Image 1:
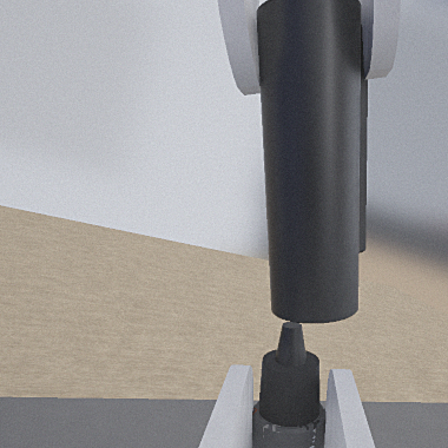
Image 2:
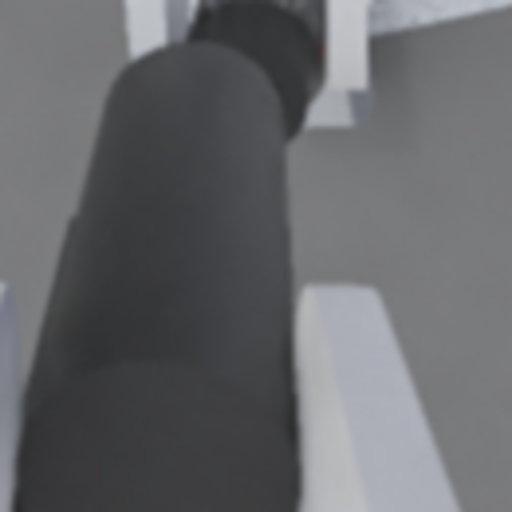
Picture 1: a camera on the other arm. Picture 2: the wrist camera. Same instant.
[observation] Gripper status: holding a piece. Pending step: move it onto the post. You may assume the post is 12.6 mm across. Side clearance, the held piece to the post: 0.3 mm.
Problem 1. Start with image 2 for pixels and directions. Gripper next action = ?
Swing the piece's tail end 3.7° left, pivoting on its leading end. Shift the piece 5 mm right and 2 mm away from the camera. Then push it straight on.
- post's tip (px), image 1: (292, 324)
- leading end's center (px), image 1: (314, 309)
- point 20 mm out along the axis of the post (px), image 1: (295, 220)
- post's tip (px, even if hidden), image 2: (243, 133)
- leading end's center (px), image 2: (193, 124)
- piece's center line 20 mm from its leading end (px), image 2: (181, 237)
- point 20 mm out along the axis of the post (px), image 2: (224, 242)
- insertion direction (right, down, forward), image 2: [0.16, -0.35, 0.92]
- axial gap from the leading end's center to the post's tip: 4 mm
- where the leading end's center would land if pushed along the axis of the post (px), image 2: (198, 105)
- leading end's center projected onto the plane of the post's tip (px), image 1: (313, 330)
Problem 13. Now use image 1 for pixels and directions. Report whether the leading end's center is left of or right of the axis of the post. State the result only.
right
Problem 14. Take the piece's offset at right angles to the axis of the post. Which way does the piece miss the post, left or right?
right
